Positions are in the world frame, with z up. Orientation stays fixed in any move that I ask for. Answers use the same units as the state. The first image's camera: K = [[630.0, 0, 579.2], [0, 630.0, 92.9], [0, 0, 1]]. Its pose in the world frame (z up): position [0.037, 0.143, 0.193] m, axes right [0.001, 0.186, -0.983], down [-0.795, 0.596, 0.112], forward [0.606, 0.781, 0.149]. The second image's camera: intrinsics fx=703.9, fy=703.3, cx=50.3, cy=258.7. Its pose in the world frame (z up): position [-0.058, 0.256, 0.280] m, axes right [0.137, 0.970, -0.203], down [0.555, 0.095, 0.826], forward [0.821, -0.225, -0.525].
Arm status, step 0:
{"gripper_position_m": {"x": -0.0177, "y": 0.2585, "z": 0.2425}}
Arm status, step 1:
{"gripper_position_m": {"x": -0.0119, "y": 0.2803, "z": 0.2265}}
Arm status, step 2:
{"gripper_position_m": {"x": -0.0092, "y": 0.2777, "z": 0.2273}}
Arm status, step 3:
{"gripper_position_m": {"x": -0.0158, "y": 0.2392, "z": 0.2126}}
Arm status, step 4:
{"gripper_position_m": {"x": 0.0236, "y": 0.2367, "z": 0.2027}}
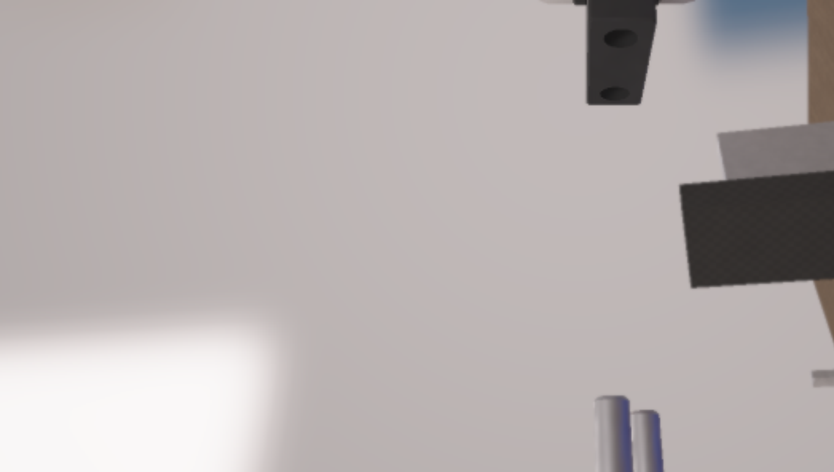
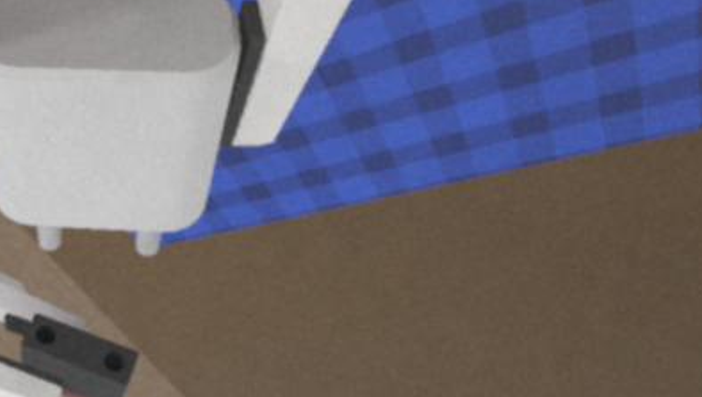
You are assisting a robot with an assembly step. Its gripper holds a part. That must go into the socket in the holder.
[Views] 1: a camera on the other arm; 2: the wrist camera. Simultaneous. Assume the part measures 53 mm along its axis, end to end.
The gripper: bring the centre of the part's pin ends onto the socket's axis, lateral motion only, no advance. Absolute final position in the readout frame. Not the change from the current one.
{"x": 0.0236, "y": 0.2365, "z": 0.2028}
